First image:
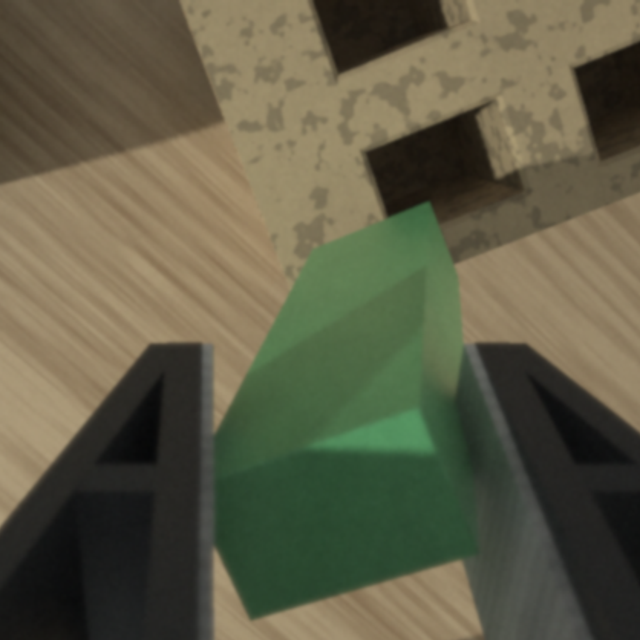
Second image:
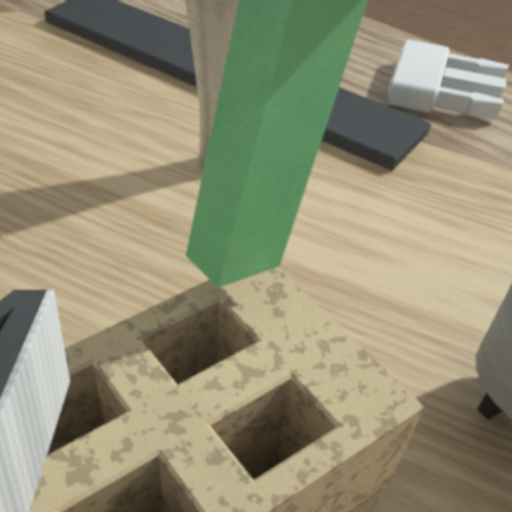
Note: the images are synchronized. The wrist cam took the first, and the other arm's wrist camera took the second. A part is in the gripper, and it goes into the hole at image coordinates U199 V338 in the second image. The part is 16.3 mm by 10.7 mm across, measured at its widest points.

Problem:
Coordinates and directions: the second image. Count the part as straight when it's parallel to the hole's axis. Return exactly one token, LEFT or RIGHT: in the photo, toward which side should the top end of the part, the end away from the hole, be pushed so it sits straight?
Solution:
LEFT
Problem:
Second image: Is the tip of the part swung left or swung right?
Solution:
It's swung left.
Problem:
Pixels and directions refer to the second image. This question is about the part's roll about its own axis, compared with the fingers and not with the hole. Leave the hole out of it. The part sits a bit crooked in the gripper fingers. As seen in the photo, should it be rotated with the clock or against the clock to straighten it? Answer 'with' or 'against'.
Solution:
with
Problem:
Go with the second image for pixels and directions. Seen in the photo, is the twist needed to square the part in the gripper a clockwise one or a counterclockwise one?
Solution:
It's a clockwise twist.
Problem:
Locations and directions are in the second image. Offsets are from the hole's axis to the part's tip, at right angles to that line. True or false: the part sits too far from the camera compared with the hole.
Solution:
True
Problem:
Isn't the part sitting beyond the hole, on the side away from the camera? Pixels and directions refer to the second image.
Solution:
Yes
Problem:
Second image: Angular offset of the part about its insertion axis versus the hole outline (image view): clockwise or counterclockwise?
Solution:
counterclockwise
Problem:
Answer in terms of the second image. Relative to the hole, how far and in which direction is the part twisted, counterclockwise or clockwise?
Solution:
It's twisted 2° counterclockwise.
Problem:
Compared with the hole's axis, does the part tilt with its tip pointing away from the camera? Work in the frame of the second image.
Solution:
No
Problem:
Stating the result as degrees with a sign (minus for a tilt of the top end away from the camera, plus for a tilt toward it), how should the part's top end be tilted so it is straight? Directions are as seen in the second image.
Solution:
+7°
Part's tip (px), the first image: [385, 262]
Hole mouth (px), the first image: [446, 172]
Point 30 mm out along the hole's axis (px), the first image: [504, 189]
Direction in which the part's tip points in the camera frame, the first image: [0.20, -0.35, 0.92]
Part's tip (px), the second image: [233, 261]
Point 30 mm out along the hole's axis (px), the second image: [199, 222]
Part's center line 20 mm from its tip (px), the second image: [256, 175]
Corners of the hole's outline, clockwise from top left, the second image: [141, 337], [219, 299], [257, 339], [177, 382]
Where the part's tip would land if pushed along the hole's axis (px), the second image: [231, 291]
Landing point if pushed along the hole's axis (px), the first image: [375, 253]
